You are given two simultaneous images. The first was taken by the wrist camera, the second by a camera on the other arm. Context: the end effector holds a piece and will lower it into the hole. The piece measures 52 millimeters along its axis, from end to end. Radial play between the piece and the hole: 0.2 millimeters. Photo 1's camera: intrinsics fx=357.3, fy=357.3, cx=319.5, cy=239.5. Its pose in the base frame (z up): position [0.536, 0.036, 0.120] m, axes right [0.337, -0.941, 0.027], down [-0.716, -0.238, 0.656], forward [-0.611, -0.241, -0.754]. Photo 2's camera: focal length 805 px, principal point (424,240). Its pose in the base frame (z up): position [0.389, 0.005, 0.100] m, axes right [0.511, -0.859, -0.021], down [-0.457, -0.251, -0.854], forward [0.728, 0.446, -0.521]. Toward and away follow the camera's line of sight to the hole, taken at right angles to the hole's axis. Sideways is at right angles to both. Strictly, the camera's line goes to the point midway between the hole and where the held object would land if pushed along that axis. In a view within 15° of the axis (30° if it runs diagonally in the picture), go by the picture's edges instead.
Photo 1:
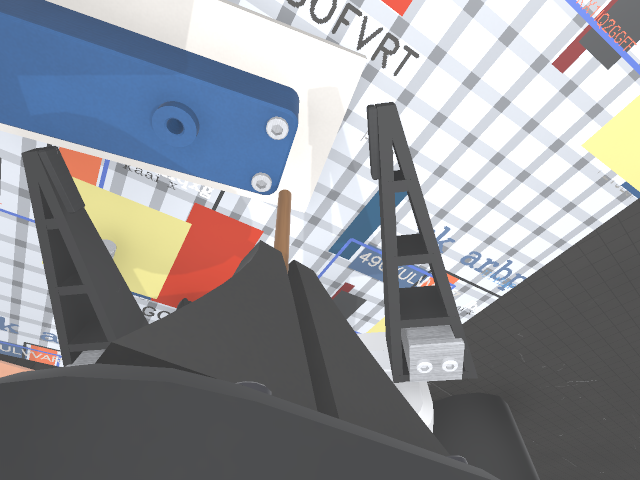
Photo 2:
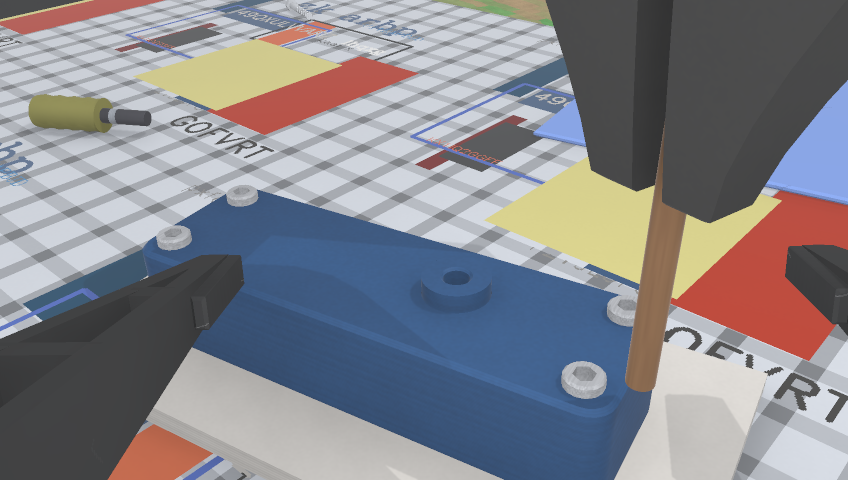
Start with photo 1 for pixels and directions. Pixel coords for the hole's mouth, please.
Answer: (174,127)
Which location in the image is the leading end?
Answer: (285,194)
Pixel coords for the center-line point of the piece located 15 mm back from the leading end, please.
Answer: (282,225)
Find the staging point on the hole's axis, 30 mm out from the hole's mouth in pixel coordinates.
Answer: (133,188)
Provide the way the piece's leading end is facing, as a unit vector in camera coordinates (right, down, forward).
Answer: [-0.04, -0.66, 0.75]
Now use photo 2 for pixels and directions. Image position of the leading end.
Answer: (640,381)
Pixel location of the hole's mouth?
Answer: (456,275)
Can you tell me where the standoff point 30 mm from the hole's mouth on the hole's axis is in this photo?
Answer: (456,102)
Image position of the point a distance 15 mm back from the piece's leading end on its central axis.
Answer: (655,290)
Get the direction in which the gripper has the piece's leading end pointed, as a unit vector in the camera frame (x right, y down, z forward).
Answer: [0.01, 0.85, 0.53]
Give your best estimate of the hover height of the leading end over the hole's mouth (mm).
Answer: 1
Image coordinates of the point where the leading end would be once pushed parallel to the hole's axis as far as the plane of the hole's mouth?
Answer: (639,384)
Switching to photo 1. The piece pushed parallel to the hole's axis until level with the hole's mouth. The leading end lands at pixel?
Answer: (285,193)
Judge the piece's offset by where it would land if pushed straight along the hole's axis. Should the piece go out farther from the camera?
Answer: No
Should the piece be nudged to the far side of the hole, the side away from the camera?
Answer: No
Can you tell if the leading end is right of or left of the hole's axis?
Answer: Right
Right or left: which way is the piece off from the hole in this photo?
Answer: It's off to the right.
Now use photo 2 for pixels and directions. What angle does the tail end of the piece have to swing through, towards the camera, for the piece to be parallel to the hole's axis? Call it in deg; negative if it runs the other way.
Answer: -0.4
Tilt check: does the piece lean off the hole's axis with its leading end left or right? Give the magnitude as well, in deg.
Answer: 0.5° left
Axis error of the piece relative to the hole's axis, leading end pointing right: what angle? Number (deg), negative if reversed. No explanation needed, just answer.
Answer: -0.5
